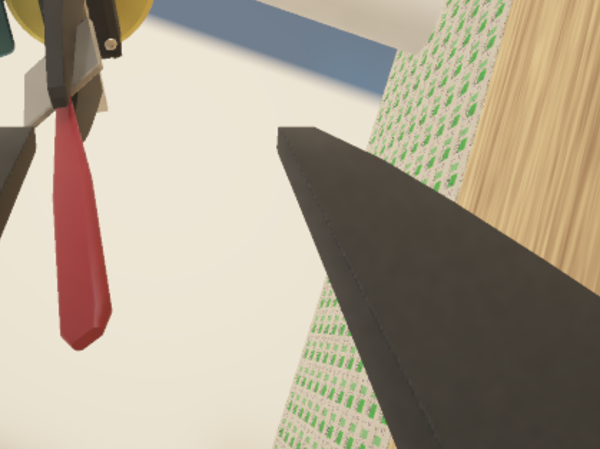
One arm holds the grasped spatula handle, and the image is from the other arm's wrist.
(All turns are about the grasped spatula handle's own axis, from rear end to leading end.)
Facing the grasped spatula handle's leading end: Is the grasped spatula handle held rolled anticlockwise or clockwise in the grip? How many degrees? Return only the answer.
anticlockwise, 32.1°

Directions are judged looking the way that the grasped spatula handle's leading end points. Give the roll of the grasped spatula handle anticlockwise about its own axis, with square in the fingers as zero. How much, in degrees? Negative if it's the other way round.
-32.1

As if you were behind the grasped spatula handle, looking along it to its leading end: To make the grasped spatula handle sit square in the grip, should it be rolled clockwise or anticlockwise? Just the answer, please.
anticlockwise

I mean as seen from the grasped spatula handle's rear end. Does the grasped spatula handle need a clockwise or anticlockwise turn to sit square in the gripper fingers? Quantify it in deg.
anticlockwise, 32.1°
